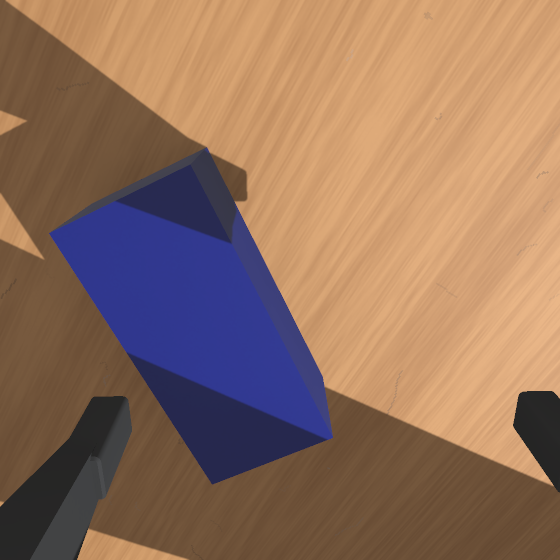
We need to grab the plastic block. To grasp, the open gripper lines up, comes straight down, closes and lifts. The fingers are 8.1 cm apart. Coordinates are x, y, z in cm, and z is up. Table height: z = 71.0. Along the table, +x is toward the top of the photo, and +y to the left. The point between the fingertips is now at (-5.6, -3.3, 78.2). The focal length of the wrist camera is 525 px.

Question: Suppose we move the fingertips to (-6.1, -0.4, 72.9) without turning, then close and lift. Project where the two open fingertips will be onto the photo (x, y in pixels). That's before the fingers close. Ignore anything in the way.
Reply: (80, 326) and (343, 323)

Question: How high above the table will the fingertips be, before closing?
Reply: 1.9 cm

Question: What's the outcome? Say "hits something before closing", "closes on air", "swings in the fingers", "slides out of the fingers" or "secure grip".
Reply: secure grip

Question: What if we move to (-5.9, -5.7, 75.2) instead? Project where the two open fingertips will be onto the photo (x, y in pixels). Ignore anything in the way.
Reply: (249, 356) and (551, 352)

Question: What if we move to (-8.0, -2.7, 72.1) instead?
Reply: (164, 366) and (405, 363)

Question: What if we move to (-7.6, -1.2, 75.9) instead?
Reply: (78, 426) and (383, 422)
